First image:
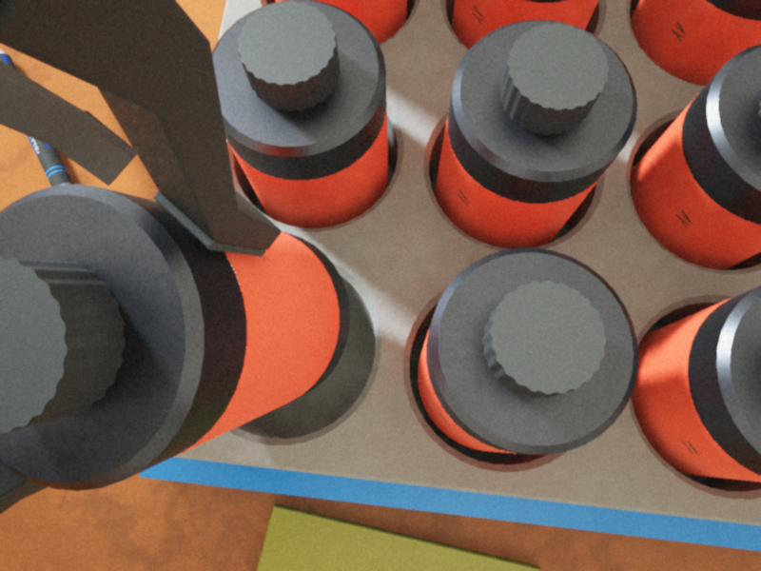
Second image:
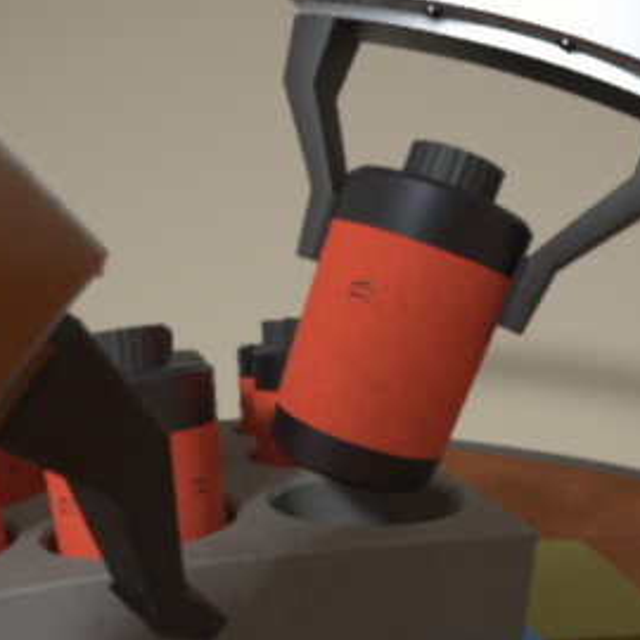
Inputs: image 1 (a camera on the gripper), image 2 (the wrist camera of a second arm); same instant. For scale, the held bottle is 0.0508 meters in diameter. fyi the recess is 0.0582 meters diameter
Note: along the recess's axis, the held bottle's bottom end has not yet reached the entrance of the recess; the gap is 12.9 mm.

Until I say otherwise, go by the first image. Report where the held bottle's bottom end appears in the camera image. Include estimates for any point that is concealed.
(271, 316)
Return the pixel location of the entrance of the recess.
(283, 344)
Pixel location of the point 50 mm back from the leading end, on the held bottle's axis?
(173, 326)
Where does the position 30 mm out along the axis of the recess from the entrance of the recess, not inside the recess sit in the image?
(263, 325)
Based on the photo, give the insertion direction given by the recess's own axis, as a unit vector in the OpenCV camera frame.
[0.01, 0.27, 0.96]
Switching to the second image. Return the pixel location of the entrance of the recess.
(366, 494)
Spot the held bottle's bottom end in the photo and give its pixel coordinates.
(349, 456)
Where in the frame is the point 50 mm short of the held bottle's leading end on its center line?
(405, 299)
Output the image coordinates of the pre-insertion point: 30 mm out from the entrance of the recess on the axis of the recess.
(366, 399)
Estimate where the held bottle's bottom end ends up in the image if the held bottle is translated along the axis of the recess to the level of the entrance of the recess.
(349, 497)
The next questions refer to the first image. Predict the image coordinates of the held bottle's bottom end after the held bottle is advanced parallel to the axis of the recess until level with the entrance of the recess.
(279, 324)
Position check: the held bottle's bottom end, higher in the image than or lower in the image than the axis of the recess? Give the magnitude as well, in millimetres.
Higher, 6 mm
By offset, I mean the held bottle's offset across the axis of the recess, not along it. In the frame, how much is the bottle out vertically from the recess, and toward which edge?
6 mm, toward the top edge
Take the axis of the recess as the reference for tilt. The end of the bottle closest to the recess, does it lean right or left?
It leans right.
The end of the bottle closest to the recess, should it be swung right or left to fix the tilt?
It should be swung left.
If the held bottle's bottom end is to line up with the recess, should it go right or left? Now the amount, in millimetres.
Right, 2 mm
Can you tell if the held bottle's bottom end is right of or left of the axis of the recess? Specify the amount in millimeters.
Left, 2 mm
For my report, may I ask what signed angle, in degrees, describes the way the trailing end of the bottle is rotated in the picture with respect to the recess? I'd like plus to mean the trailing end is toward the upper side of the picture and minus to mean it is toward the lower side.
-14°
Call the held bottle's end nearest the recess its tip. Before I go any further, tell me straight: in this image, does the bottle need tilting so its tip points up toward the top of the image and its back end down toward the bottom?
No
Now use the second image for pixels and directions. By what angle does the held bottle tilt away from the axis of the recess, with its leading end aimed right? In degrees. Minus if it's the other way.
-18
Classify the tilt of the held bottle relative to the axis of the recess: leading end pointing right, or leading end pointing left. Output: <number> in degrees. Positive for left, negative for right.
18
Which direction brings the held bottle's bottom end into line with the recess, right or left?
Right
